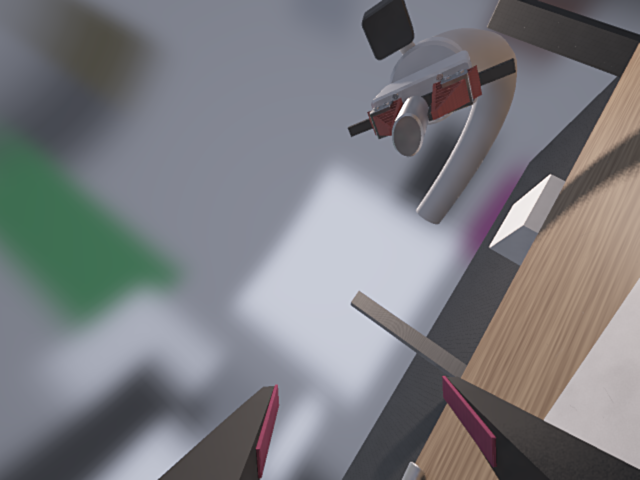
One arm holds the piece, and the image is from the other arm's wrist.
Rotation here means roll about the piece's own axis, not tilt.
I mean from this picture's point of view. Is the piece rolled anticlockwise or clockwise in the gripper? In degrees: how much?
16 degrees clockwise
